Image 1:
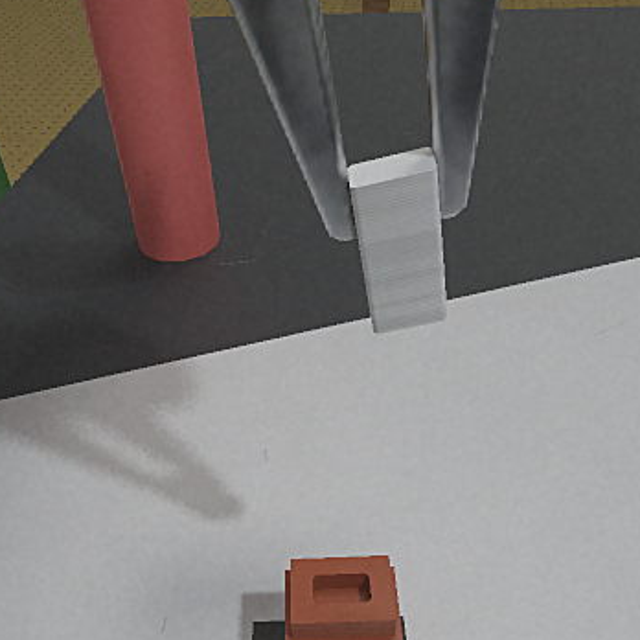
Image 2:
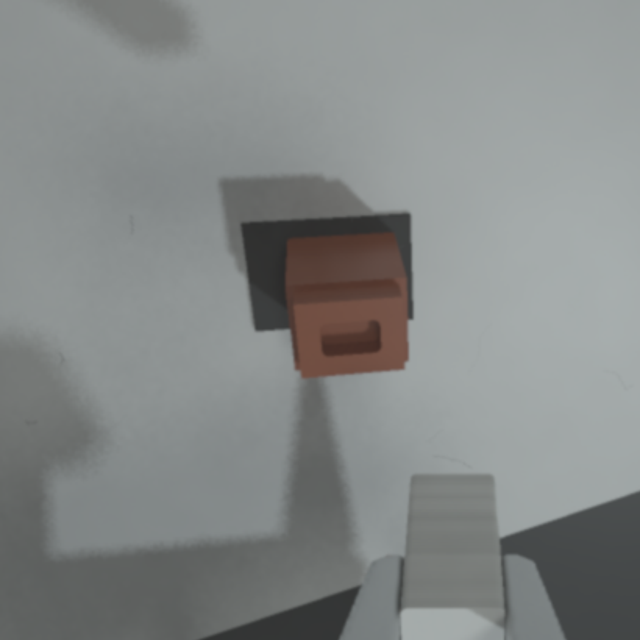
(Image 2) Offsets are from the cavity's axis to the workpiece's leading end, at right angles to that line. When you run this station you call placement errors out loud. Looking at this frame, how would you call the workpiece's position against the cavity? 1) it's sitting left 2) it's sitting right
2

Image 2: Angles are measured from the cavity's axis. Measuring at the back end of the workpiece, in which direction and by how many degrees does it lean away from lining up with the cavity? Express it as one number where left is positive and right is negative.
+9°

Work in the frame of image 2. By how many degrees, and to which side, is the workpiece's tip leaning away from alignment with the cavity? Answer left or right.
9 degrees, right

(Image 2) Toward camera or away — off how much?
8.2 mm toward the camera.
